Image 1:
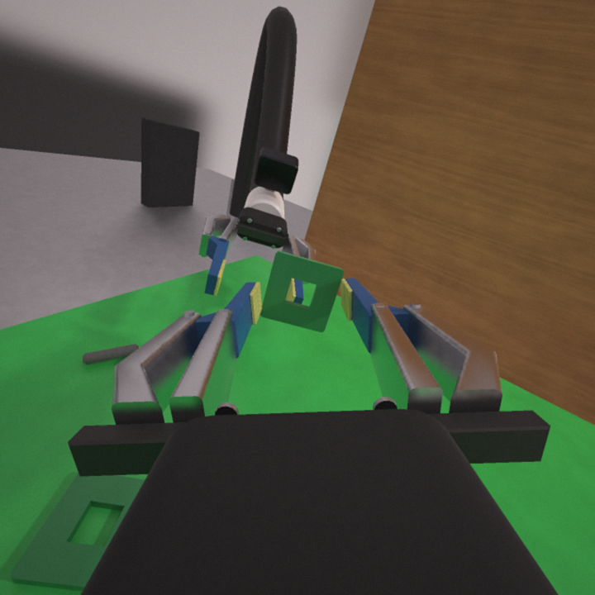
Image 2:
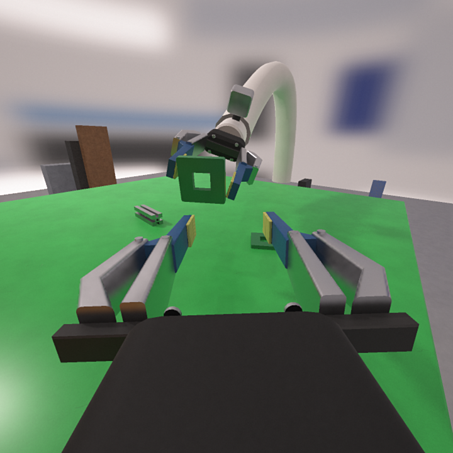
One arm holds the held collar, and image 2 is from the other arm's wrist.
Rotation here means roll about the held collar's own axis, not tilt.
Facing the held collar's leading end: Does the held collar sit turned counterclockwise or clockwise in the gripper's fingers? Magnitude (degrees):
Counterclockwise, 18°
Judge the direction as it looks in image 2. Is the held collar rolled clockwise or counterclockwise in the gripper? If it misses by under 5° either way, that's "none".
Counterclockwise
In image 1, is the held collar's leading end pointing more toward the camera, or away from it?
Away
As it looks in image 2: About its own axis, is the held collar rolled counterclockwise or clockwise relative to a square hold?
Counterclockwise
